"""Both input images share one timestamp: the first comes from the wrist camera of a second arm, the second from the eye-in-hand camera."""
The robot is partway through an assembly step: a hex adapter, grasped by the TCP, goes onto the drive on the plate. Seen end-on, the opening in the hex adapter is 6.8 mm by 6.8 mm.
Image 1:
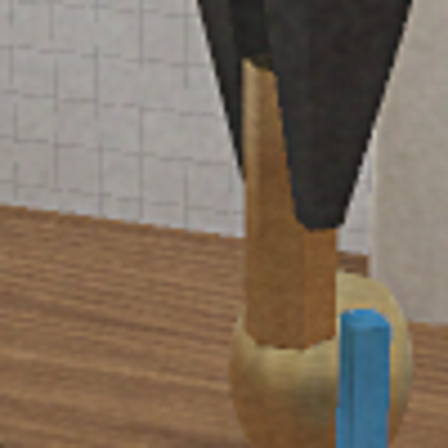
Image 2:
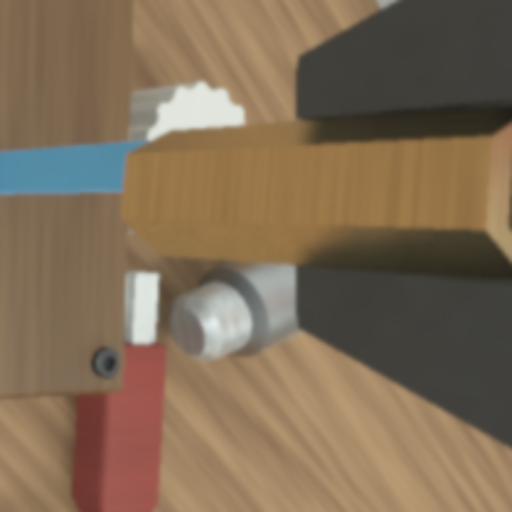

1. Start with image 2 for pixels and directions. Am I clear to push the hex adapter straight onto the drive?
Not yet. Roll the hex adapter 4° anticlockwise, as seen from its back end. Shift the hex adapter 3 mm toward the top of the picture and 15 mm away from the viewer. Then guide it straight on.
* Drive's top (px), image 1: (365, 313)
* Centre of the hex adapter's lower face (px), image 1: (289, 334)
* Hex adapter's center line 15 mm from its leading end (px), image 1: (290, 239)
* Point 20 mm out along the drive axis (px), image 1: (368, 190)
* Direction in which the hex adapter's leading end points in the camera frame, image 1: [0.00, 0.94, 0.34]
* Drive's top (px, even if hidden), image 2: (252, 161)
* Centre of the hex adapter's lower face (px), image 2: (163, 192)
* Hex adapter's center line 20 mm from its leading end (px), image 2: (307, 192)
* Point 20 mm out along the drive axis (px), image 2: (402, 154)
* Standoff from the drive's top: 0 mm
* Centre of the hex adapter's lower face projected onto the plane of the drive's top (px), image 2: (161, 192)
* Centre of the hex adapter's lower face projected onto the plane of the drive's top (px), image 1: (289, 335)
